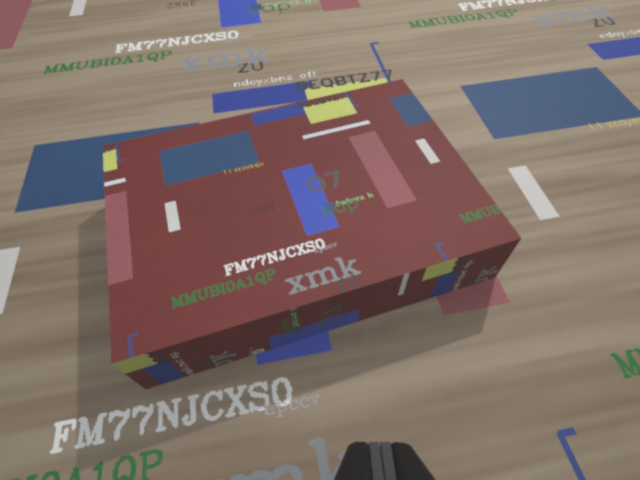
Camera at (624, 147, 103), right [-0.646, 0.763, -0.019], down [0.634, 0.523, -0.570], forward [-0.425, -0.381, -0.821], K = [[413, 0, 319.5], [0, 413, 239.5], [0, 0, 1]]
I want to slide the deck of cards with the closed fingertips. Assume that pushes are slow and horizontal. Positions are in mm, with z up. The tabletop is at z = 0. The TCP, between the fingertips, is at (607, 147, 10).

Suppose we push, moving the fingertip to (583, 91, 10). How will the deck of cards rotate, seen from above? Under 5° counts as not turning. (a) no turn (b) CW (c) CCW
b
